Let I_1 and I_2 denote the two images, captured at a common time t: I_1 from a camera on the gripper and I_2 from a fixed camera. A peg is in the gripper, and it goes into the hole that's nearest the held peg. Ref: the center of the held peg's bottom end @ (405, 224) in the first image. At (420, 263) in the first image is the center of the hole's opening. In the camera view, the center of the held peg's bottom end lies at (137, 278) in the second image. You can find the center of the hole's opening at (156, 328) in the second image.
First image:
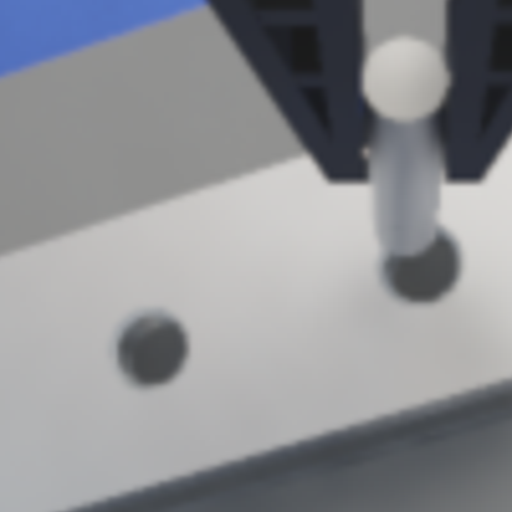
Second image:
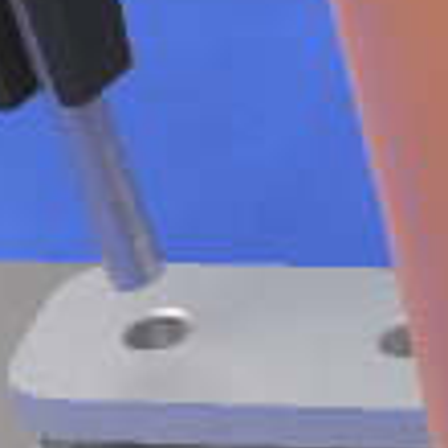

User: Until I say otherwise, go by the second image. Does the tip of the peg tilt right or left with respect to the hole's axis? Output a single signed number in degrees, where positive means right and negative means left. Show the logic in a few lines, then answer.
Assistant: Tip at (137, 278)
20 mm back along its center line: (85, 129)
If it were straight, that would be at (112, 132)
The difference has a component of 26.4 px left
At about 8.5 px/mm, that's 26.4 / 8.5 = 3.1 mm
Its top leans asin(3.1 / 20) = 9° that way, so its tip points right
Answer: 9

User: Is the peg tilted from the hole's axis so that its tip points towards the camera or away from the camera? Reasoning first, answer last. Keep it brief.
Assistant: If it were straight, the peg would be seen about 60° from end-on
It's seen about 69° from end-on
Its top leans 69 - 60 = 9° away from the camera, so its tip points towards the camera
Answer: towards

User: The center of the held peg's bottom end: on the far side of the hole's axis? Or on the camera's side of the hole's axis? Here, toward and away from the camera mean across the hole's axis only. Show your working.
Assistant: The second image: tip at (137, 278), hole at (156, 328)
The first image: tip at (405, 224), hole at (420, 263)
Let g be the gap along the axis, d the offset away from the second image's camera, and s the offset to the right in the second image
s ≈ -1.2 mm
In the second image it looks 6.4 mm out along the axis: 0.86 g + 0.5 d = 6.4
In the first image it looks 4.2 mm out along the axis: 0.33 g - 0.94 d - 0.03 s = 4.2
Solving: g = 8.3 mm, d = -1.5 mm
Answer: camera's side

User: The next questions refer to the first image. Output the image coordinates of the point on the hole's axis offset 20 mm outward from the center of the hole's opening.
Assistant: (380, 209)

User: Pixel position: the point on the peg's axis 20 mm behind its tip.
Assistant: (405, 165)

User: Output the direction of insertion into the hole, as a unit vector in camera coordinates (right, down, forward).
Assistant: [0.23, 0.14, 0.96]

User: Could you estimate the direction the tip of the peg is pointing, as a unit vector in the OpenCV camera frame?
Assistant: [0.02, 0.13, 0.99]

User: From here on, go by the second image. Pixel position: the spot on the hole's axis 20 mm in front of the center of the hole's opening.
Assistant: (132, 186)

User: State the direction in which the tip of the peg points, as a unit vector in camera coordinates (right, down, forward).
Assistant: [0.25, 0.90, 0.37]

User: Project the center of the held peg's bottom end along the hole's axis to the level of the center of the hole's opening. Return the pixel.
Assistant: (147, 336)

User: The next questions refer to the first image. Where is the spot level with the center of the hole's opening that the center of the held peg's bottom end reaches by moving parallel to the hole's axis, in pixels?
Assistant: (420, 246)

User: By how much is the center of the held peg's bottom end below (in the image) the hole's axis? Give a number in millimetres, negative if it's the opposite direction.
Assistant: -2.0
